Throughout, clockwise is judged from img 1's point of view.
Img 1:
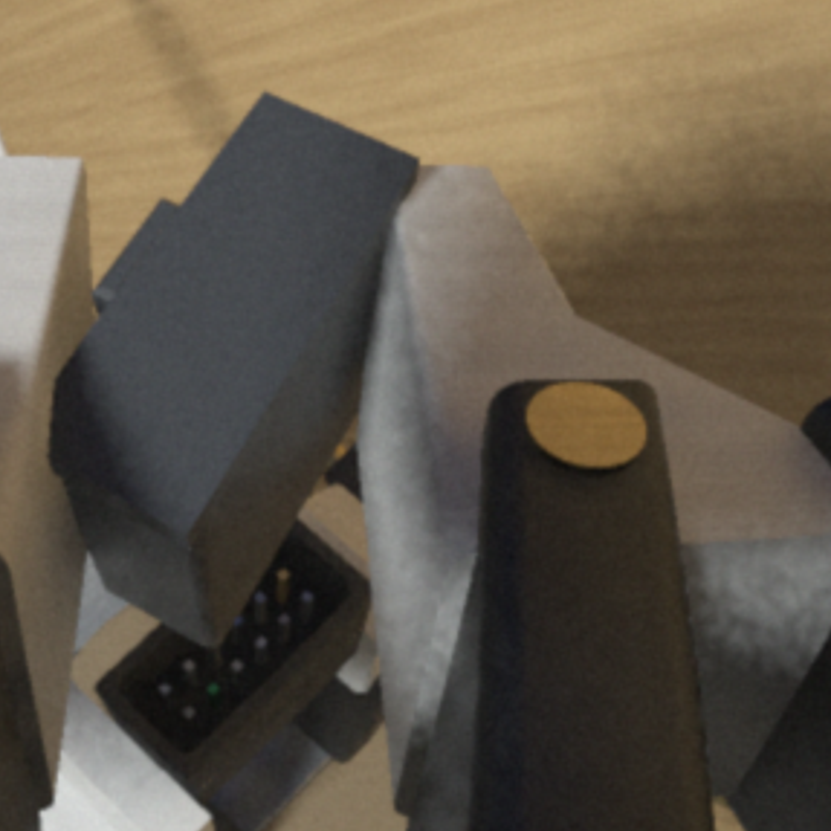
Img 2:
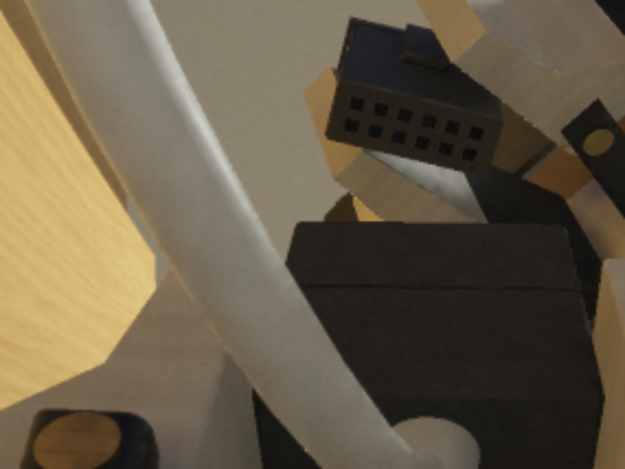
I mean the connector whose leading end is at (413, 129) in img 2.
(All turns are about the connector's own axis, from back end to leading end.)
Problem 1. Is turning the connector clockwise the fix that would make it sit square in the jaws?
no
